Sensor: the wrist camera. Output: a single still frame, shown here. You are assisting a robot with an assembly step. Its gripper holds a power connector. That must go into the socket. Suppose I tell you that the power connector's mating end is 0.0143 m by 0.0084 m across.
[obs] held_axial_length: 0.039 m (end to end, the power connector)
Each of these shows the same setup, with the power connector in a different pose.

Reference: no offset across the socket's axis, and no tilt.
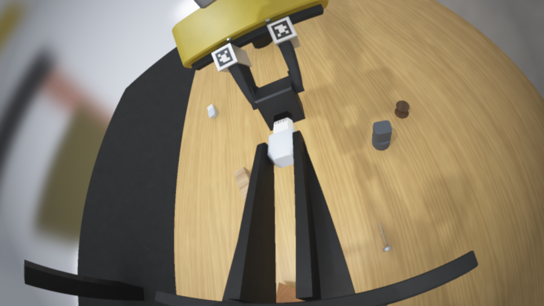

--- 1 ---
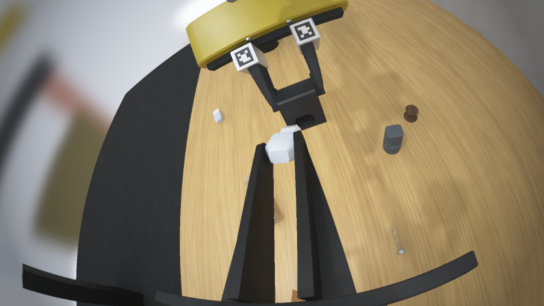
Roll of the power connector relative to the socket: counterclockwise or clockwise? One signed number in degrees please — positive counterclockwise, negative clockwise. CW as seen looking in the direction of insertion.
-8

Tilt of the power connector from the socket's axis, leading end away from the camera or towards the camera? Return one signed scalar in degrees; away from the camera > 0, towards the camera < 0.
13

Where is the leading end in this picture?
(291, 130)

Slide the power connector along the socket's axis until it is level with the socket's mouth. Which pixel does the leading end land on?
(290, 126)

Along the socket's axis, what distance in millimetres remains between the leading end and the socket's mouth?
5.5 mm

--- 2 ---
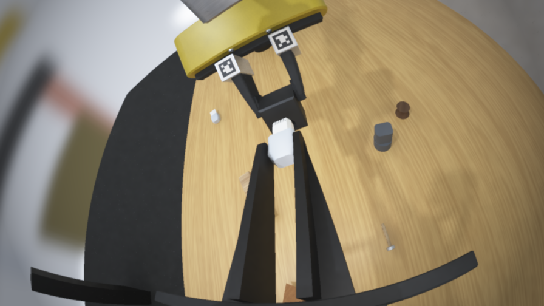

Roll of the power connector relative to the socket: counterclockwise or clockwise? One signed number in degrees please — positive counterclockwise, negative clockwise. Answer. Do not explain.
1

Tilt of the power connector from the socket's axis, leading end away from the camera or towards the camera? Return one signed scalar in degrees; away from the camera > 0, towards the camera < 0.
0

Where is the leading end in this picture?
(282, 124)

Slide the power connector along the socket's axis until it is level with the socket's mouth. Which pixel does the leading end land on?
(281, 117)

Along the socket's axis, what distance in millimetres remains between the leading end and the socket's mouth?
9.2 mm

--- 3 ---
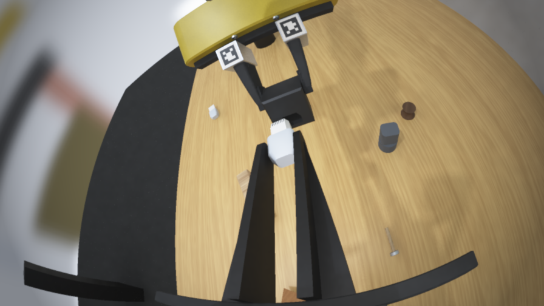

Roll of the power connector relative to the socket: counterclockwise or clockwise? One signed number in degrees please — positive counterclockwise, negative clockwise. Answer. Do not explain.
0

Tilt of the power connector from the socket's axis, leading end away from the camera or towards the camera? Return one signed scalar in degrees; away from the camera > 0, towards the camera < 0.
2

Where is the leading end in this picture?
(279, 125)

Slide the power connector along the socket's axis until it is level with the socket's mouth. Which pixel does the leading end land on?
(279, 124)

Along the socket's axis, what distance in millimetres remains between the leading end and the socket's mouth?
0.8 mm

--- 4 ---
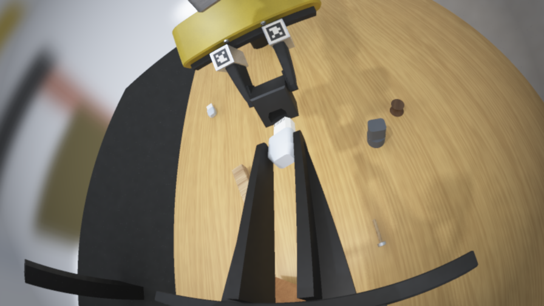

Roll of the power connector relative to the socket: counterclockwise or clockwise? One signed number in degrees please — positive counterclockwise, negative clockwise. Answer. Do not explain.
17

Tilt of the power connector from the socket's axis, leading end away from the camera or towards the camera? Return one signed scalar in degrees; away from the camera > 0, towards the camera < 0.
0

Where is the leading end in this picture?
(283, 124)

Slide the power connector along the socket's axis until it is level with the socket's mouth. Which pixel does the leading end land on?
(282, 112)

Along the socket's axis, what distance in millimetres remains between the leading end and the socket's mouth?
16.3 mm
